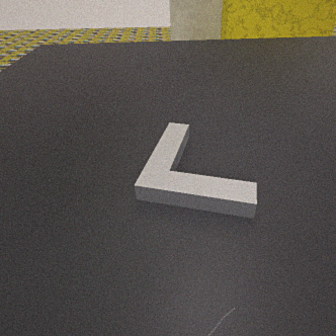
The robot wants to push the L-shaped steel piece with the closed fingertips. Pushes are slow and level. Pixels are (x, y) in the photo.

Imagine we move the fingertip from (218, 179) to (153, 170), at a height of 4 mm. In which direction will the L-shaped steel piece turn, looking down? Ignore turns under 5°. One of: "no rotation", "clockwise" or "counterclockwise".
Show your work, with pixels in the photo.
In the photo, it goes mostly left.
The center of mass is at (182, 170).
The push's line passes through the center of mass.
Pushing left, through the center of mass, slides it with almost no turn.
Answer: no rotation
